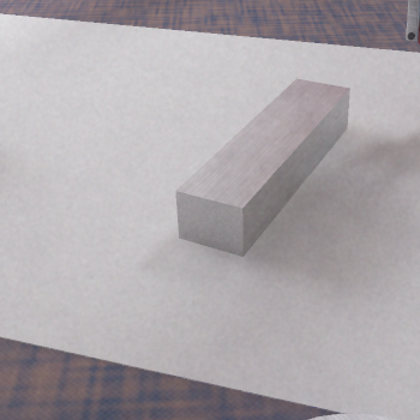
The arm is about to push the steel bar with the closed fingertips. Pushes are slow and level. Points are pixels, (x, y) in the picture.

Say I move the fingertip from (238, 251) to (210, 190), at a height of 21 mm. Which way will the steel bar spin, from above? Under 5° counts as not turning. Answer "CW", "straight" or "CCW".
CW

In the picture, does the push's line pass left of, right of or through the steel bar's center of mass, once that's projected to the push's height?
Left of it

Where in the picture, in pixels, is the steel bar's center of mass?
(273, 155)

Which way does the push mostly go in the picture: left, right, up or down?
up
